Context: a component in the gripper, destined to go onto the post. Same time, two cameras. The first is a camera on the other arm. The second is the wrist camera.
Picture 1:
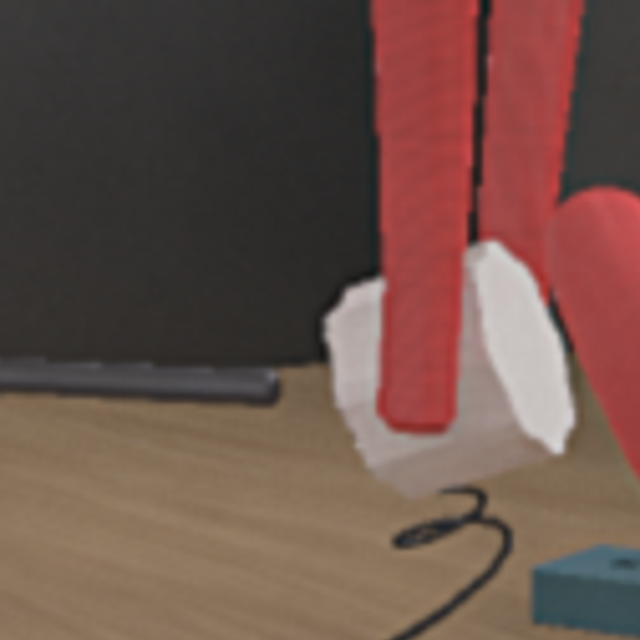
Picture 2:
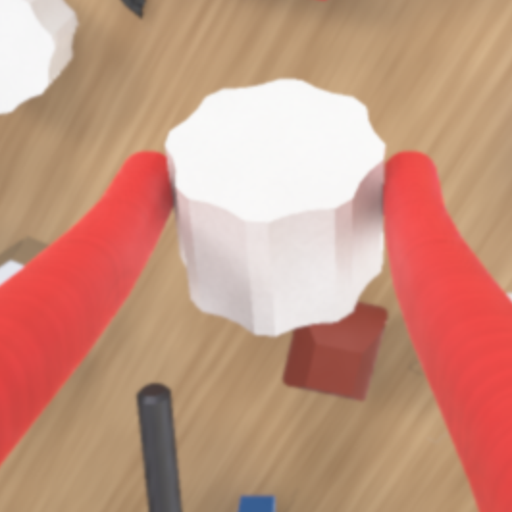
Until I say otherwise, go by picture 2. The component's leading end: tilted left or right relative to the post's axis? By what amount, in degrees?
Right, 1°

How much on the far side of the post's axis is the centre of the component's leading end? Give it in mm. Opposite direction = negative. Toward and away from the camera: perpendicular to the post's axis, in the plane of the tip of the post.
-6.1

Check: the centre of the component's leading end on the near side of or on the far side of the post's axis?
Near side

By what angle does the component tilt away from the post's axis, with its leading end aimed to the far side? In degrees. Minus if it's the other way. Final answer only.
19

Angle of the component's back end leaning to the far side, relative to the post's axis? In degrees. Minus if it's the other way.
-19
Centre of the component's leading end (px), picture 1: (380, 395)
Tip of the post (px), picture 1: (277, 390)
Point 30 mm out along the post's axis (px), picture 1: (483, 397)
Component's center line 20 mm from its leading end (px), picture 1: (522, 348)
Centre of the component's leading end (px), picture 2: (281, 258)
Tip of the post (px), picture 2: (153, 389)
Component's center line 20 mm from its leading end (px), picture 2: (275, 148)
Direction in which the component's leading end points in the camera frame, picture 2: [0.00, 0.80, 0.60]
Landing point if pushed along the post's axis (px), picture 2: (289, 397)
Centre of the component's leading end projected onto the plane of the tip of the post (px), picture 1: (218, 388)

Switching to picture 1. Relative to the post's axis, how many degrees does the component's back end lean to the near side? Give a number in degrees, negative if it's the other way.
5

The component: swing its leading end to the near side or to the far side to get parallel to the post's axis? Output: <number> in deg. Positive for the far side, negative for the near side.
-5
